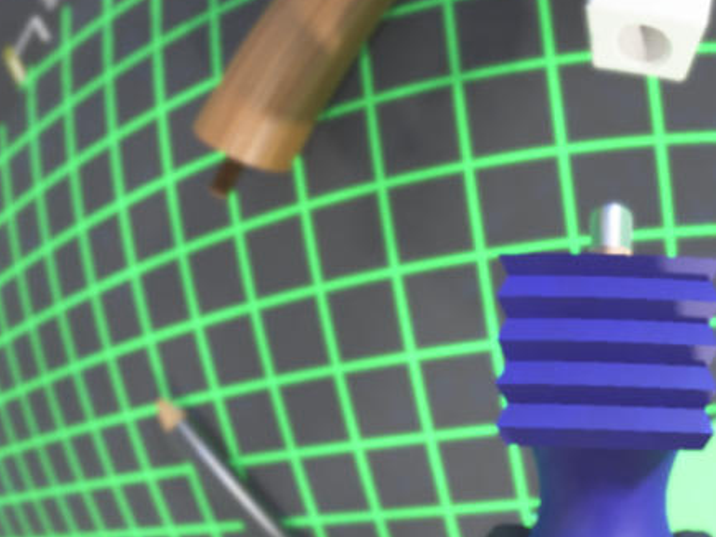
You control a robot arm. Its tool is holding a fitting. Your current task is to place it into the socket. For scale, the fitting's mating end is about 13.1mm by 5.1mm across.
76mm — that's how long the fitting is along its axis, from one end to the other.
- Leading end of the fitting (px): (611, 216)
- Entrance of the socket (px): (641, 48)
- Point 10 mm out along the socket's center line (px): (628, 121)
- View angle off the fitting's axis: 78°
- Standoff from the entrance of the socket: 22.0 mm
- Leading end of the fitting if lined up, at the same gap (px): (611, 215)
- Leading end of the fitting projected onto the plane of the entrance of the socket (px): (639, 52)
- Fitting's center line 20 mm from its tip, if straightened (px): (585, 373)
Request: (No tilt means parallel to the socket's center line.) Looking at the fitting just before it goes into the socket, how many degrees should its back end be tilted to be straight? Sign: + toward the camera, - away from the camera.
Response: -8°
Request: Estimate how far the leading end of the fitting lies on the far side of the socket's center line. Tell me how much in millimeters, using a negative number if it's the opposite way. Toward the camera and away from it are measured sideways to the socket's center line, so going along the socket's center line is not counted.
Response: +1.9
